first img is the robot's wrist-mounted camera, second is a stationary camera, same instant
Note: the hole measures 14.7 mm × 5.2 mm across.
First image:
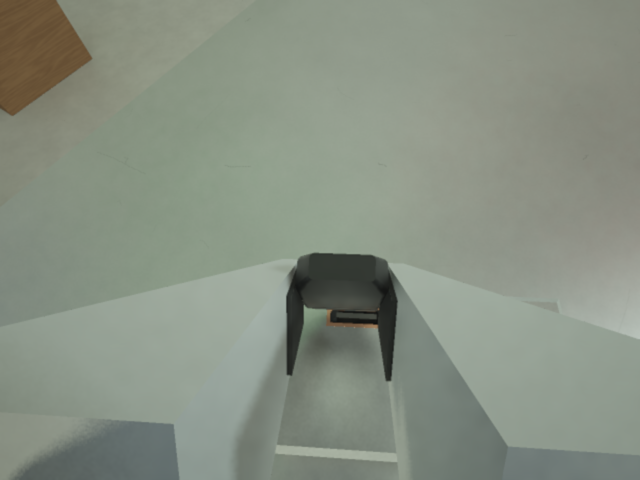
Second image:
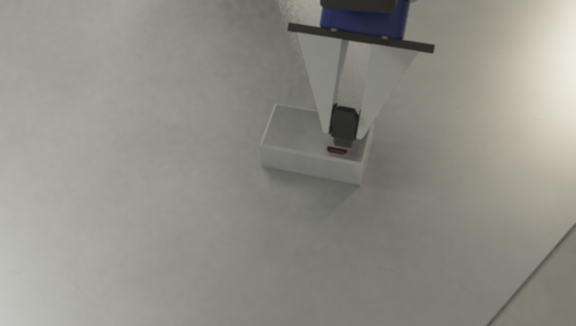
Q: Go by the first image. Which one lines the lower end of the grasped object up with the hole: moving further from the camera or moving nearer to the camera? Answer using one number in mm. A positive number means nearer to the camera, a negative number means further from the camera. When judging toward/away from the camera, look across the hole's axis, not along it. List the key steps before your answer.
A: The first image: lower end at x=341, y=301, hole at x=356, y=314
The second image: lower end at x=342, y=144, hole at x=336, y=150
Let g be the gap along the axis, d the offset away from the first image's camera, and s the offset to the right in the first image
s ≈ -4.2 mm
In the first image it looks 2.6 mm out along the axis: 0.3 g + 0.95 d + 0.06 s = 2.6
In the second image it looks 4.3 mm out along the axis: 0.6 g - 0.78 d + 0.2 s = 4.3
Solving: g = 8.8 mm, d = 0.2 mm
=> 0.2
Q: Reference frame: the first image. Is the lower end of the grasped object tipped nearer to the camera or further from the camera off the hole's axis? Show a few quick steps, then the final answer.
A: If it were straight, the grasped object would be seen about 19° from end-on
It's seen about 10° from end-on
Its upper end leans 19 - 10 = 9° nearer to the camera, so its lower end points further from the camera
=> Further
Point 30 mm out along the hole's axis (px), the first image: x=363, y=271
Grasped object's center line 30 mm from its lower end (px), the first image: x=342, y=272
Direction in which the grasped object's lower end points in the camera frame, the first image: [0.05, 0.33, 0.94]
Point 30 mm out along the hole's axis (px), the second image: x=337, y=124
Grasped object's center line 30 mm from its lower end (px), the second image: x=345, y=113
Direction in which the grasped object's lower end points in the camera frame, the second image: [0.00, 0.69, 0.72]
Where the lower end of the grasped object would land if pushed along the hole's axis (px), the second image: x=342, y=152
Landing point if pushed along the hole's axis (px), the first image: x=341, y=312
